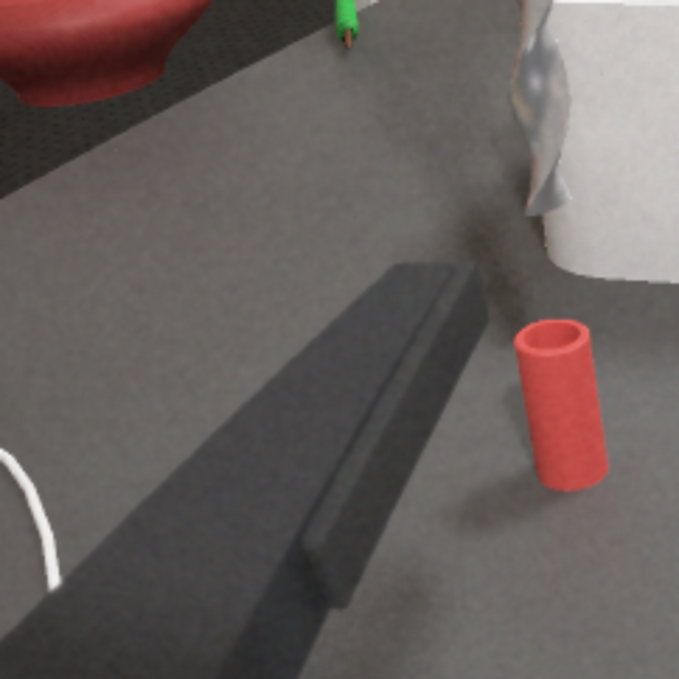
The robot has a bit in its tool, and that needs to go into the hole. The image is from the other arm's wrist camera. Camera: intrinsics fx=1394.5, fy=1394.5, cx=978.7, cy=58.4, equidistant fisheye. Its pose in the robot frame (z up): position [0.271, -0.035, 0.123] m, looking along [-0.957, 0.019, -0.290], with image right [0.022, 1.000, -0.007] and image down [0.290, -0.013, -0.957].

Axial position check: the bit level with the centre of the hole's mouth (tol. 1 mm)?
No
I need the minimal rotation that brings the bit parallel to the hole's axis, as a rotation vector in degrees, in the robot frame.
[3, -2, 0]
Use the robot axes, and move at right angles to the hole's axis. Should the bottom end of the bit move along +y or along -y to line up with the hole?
-y
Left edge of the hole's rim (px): [522, 339]
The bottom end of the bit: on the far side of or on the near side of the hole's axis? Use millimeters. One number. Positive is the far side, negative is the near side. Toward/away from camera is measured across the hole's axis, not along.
-4
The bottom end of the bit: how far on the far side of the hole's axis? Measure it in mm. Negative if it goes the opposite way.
-4
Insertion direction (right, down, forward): [0.01, 0.96, 0.29]
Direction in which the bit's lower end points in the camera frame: [-0.05, 0.95, 0.32]
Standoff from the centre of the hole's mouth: 27 mm
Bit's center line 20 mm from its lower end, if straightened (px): [534, 95]
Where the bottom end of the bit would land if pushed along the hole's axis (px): [566, 344]
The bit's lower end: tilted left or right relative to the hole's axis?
Left
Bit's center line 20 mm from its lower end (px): [539, 96]
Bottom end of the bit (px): [547, 205]
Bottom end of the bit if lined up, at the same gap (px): [532, 197]
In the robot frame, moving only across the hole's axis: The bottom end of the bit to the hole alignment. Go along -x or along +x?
-x
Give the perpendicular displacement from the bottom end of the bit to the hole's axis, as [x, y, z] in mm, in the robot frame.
[-3.3, -3.6, 0.0]
